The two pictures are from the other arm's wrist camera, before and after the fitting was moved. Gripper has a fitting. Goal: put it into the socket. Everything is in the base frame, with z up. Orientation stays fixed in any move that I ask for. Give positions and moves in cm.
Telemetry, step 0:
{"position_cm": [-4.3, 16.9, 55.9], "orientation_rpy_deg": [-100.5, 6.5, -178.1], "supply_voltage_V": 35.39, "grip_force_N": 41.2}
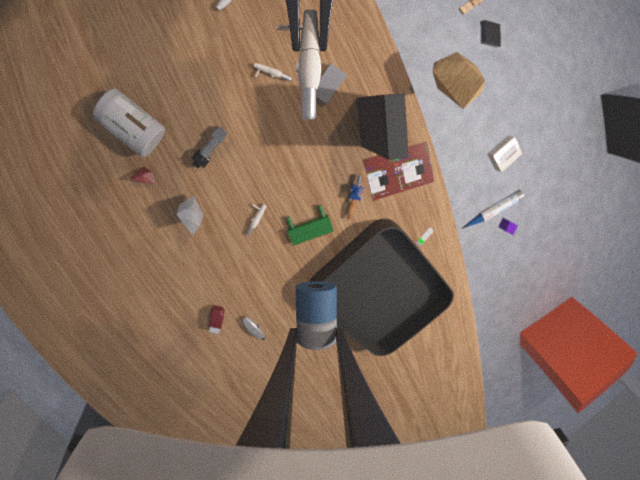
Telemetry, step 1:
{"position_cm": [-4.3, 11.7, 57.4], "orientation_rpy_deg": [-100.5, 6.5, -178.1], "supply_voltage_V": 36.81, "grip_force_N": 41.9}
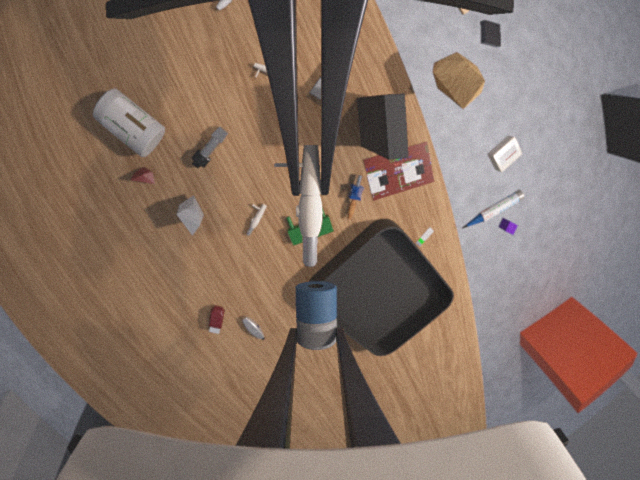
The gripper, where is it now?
[-4.3, 11.7, 57.4]
